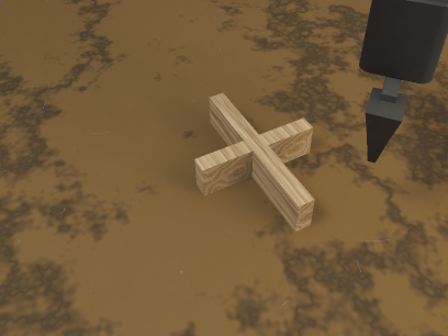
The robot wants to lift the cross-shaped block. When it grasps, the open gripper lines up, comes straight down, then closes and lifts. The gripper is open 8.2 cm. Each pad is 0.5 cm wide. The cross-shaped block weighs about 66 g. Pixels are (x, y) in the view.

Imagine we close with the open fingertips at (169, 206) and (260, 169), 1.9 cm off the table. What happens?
A finger hits the cross-shaped block on the way in.
